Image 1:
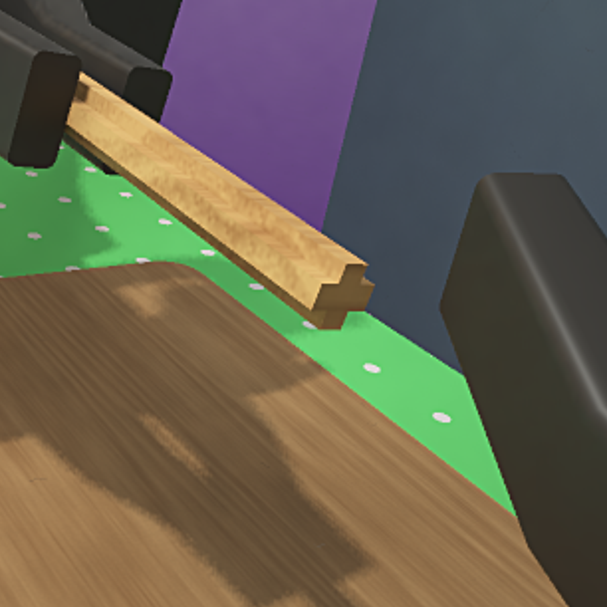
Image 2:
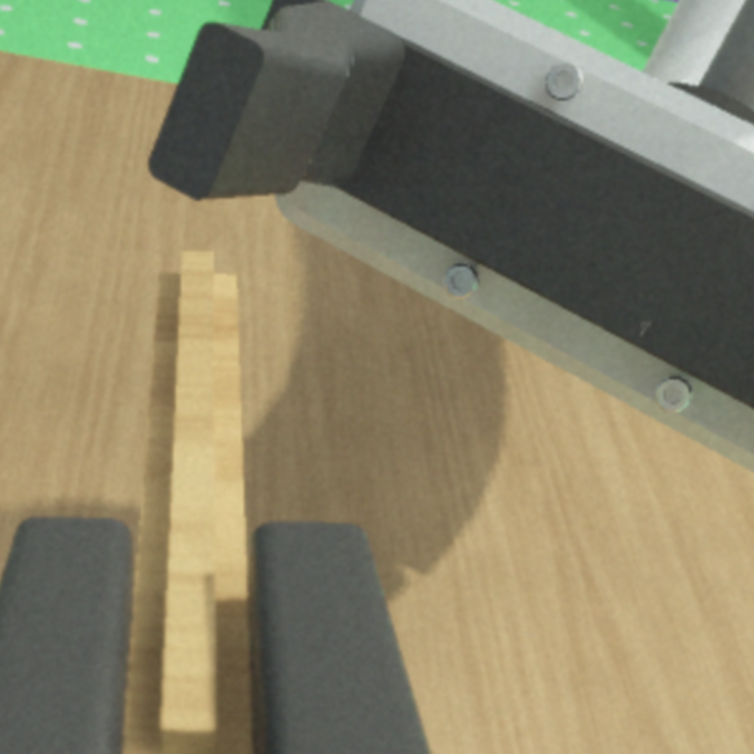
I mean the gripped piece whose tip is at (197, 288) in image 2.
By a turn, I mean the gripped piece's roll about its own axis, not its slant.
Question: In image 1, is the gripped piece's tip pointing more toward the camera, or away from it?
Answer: Toward
